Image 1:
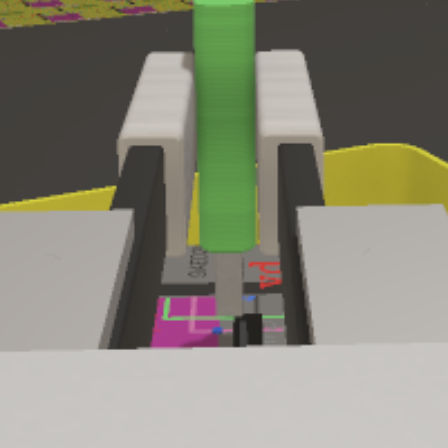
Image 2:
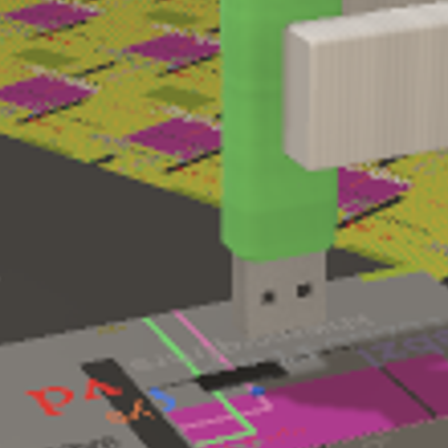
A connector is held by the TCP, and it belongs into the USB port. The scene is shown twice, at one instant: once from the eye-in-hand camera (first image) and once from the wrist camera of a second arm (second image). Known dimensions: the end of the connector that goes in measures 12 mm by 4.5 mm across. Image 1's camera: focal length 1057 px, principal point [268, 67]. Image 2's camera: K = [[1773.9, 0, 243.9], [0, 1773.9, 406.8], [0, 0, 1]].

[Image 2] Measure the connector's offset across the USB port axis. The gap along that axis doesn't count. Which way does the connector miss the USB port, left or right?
right

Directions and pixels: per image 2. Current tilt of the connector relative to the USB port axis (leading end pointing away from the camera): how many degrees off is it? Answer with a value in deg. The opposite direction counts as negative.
0

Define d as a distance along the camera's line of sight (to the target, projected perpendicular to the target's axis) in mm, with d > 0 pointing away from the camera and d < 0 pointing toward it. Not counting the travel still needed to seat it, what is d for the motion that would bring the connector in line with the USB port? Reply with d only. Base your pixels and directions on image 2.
1

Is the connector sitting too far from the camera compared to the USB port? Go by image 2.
No
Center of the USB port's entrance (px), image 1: [248, 330]
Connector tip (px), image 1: [229, 300]
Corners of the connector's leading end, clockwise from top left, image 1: [217, 285], [242, 284], [243, 317], [215, 317]
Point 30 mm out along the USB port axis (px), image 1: [245, 172]
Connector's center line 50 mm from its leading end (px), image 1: [224, 15]
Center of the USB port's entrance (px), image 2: [240, 376]
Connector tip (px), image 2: [279, 325]
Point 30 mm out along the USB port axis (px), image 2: [239, 172]
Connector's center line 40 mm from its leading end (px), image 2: [281, 38]
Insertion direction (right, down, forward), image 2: [0.00, 0.88, 0.48]
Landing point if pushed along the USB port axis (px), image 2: [278, 379]
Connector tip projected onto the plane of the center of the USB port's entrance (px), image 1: [230, 343]
